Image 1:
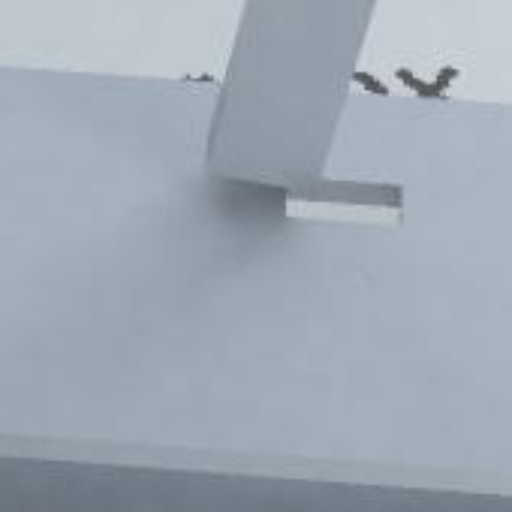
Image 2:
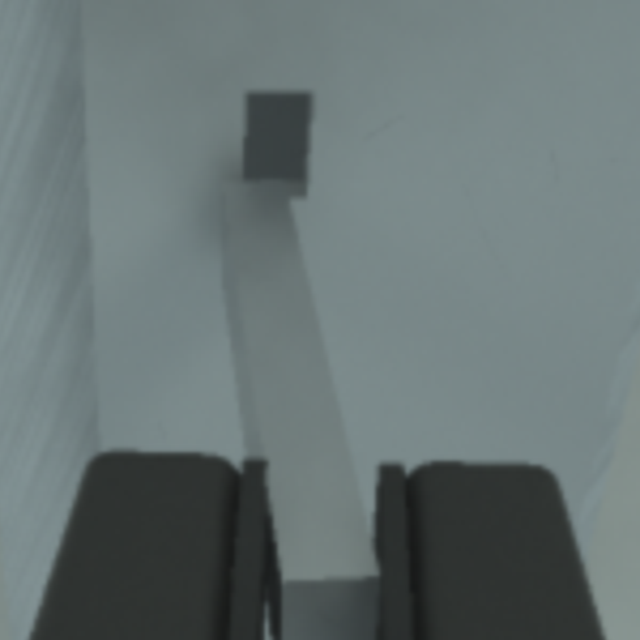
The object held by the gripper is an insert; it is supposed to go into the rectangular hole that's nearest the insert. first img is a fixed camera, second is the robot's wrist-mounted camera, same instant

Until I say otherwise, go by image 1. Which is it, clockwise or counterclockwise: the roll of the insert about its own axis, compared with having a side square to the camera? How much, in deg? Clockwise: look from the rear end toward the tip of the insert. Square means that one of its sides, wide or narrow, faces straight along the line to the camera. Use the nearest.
9° counterclockwise
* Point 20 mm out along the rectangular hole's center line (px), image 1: (362,28)
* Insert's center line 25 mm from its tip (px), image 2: (278,372)
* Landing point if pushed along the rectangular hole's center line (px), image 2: (251,222)
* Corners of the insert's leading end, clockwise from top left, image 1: (207,134), (316,155), (315,193), (205,172)
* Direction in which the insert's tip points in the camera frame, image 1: [-0.19, 0.66, 0.73]
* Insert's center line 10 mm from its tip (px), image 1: (286,81)
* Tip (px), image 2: (253,234)
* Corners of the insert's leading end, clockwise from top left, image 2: (220,181), (284,179), (283,286), (222,288)
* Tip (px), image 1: (261,164)
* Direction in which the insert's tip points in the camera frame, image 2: [-0.10, -0.53, 0.84]
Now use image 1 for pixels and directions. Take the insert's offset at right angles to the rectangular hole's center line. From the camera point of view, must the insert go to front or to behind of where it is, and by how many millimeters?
To front, 1.9 mm
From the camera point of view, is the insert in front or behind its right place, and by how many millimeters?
Behind, 1.9 mm
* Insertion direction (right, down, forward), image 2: [-0.09, -0.66, 0.75]
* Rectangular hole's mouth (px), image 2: (277,146)
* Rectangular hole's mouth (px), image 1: (344,200)
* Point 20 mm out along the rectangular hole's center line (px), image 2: (298,279)
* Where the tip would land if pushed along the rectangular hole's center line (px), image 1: (260,180)
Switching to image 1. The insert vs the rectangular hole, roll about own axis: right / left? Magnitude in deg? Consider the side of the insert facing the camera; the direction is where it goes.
1° right
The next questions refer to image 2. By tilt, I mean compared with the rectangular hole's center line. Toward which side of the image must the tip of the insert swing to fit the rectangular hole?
Right
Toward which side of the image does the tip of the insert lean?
Left
